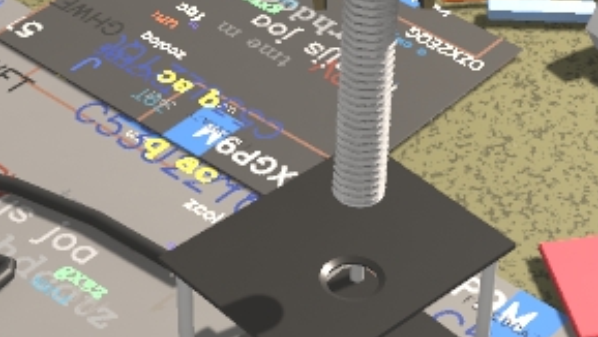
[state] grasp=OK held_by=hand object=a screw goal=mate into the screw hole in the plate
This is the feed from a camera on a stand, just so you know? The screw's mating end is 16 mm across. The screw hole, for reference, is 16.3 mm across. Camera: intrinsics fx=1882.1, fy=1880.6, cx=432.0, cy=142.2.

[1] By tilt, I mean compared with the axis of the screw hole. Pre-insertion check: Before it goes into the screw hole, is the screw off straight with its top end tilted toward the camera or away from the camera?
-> Its top end is tilted 3° away from the camera.
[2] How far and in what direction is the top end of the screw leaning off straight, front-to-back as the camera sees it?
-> 3° away from the camera
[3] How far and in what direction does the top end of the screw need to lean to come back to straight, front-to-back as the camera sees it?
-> 3° toward the camera
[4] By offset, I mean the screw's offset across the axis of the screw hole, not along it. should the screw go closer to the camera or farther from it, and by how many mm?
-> closer to the camera, 3.6 mm
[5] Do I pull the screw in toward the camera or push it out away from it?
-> Pull it in toward the camera, 3.6 mm.
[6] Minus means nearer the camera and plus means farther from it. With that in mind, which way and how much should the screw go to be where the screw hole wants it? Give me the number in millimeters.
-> -3.6 mm
